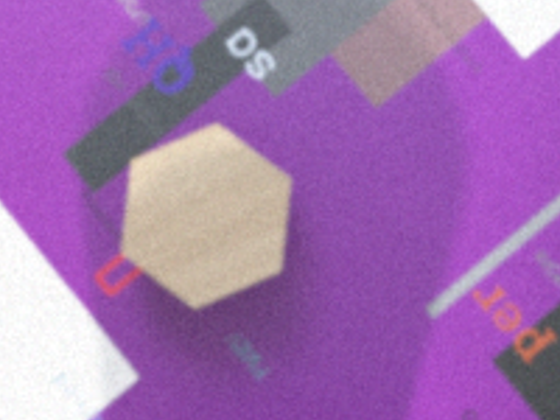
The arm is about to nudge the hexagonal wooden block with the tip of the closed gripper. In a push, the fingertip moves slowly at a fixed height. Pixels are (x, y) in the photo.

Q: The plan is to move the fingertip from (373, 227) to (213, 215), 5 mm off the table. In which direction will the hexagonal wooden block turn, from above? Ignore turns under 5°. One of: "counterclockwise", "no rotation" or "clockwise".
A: no rotation
